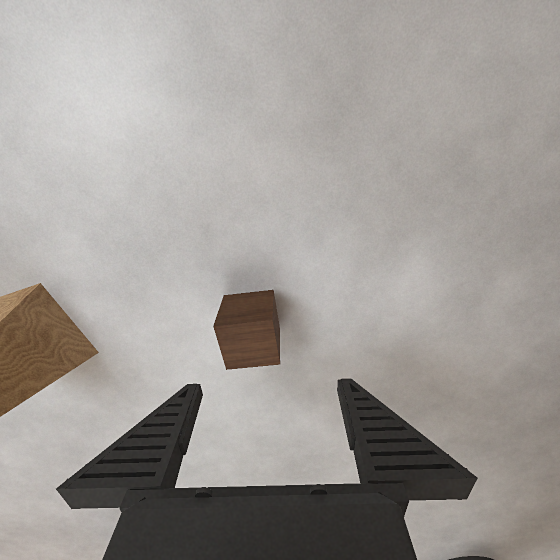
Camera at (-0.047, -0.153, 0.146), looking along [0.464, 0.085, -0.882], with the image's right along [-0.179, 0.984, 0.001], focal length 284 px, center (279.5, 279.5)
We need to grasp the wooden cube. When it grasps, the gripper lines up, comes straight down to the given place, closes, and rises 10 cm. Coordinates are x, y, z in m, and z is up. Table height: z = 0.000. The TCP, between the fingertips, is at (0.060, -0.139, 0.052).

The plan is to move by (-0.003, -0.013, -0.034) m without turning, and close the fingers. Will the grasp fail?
No.

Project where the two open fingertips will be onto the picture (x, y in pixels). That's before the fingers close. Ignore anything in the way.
(194, 334) and (306, 330)

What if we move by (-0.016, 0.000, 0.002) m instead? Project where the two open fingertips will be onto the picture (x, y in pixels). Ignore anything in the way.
(202, 368) and (347, 363)

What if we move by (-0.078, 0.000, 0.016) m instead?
(202, 250) and (420, 241)
